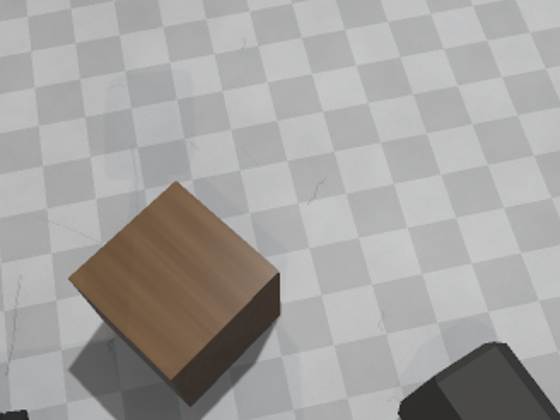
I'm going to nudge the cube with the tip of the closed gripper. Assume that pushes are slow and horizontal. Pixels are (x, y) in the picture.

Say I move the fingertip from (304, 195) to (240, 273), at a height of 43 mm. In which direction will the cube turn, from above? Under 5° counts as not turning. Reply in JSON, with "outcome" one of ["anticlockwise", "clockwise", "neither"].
{"outcome": "clockwise"}
